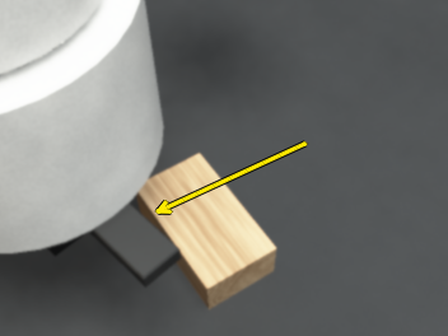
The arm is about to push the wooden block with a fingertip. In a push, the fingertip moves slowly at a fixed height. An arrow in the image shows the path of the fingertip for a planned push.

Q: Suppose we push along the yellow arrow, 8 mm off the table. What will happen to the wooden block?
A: It slides, and turns counterclockwise by about 55° (seen from above).

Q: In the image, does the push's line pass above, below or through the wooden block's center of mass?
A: Above it

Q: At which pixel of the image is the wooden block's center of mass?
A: [204, 228]

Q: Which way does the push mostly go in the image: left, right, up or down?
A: left
